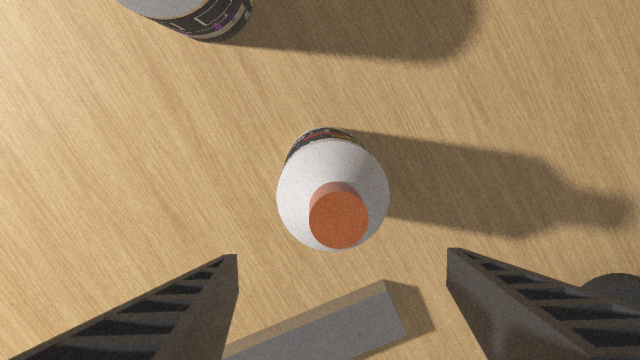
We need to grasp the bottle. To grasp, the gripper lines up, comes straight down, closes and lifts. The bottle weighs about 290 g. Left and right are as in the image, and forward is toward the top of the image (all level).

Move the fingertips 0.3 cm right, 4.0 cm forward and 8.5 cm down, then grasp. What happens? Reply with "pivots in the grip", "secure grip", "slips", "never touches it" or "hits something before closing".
never touches it

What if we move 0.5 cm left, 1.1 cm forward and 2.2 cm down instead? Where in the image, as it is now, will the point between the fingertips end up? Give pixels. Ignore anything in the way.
(325, 220)

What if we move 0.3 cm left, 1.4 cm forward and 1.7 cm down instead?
(332, 214)

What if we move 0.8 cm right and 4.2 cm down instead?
(353, 231)

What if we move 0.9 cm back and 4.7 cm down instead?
(334, 247)

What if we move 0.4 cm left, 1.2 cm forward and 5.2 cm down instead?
(325, 197)

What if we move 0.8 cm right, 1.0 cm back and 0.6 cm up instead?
(369, 306)

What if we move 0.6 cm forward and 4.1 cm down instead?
(335, 218)

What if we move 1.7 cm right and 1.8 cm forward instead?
(397, 217)
